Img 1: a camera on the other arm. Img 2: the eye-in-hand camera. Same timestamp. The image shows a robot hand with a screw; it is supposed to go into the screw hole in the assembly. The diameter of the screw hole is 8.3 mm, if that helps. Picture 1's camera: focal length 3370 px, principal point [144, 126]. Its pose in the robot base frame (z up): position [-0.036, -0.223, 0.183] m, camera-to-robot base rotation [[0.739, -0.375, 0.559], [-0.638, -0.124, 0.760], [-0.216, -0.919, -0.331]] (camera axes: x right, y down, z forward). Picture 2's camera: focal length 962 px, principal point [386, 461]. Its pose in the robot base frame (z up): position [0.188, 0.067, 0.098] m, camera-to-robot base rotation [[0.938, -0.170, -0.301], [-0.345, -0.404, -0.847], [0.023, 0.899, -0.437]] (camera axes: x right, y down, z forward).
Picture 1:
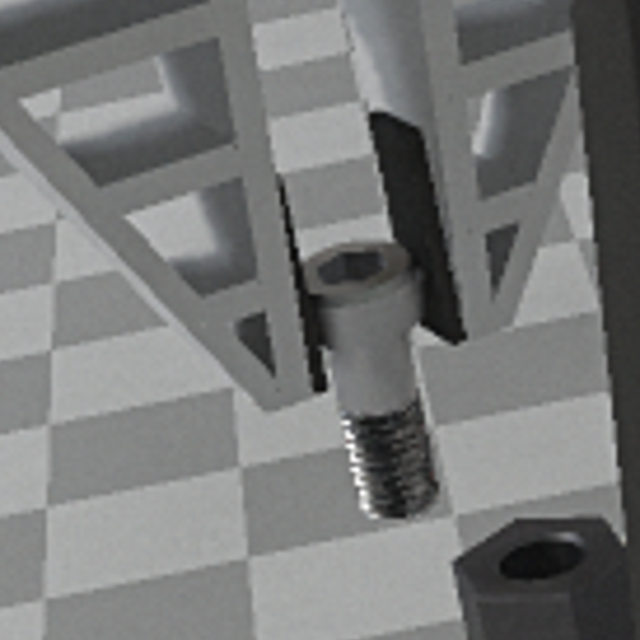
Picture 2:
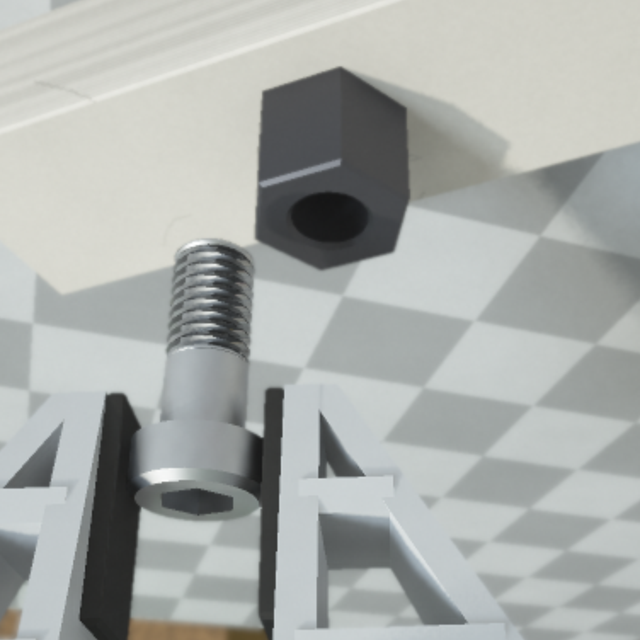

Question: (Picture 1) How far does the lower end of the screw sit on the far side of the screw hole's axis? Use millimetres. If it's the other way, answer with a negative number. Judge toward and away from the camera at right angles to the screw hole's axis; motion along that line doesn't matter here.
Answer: +0.5
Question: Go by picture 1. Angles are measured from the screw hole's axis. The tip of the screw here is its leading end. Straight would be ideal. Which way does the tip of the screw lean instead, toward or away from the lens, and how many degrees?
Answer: Away from the lens, 4°
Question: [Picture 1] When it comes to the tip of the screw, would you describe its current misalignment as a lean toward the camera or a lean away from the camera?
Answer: Away
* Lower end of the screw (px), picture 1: [401, 501]
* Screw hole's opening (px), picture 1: [540, 555]
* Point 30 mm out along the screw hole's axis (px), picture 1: [483, 271]
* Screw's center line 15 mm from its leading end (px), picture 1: [372, 364]
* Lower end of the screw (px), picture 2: [215, 260]
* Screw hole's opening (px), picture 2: [330, 222]
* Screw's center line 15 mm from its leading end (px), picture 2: [205, 397]
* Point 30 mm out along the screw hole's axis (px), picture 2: [329, 477]
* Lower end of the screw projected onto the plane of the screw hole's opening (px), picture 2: [219, 194]
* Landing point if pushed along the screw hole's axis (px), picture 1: [417, 578]
